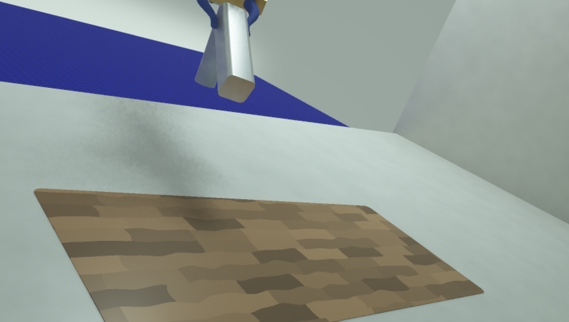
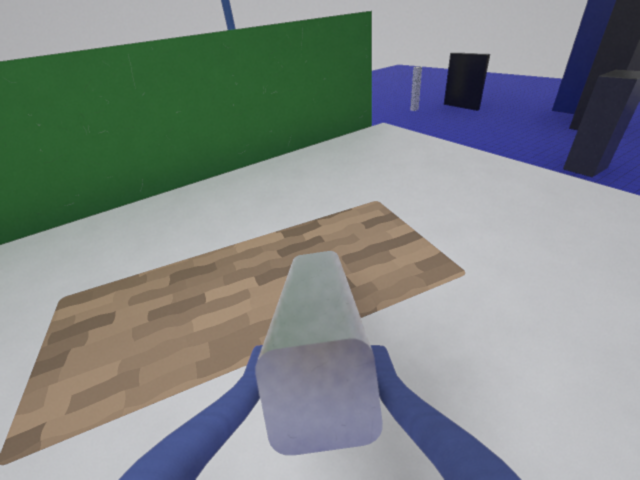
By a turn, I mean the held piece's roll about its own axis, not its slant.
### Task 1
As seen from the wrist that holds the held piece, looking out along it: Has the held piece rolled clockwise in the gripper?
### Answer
no
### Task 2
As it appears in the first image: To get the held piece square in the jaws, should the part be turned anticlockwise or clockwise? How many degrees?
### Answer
8° anticlockwise
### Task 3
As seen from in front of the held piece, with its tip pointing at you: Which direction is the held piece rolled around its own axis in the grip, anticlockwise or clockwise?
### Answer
clockwise
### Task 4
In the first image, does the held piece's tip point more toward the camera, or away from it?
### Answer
toward
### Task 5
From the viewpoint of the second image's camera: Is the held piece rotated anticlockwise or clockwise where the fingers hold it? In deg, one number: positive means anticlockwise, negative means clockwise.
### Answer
+8
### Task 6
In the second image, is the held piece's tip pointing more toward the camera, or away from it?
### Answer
away
